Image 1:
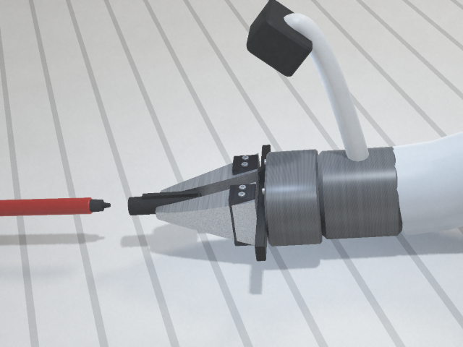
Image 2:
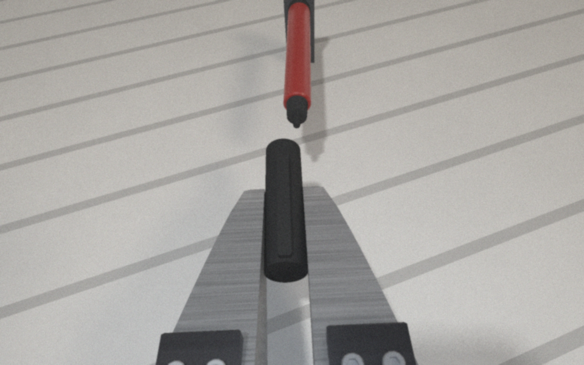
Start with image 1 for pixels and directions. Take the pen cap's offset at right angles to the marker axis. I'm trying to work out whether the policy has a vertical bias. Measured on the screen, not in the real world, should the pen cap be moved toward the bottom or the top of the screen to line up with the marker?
Top

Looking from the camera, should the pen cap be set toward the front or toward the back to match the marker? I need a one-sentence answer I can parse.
It should be set toward the back.

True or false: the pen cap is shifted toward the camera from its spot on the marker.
True

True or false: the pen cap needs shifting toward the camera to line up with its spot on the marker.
False

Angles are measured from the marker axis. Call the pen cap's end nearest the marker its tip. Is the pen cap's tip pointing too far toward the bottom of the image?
Yes

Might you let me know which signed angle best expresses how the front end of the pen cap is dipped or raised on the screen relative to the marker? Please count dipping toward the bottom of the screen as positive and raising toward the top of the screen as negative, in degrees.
+1.7°

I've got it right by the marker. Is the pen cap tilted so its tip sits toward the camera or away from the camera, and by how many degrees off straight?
Tip toward the camera, 2.5°

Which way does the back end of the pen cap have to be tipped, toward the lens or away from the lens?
Toward the lens
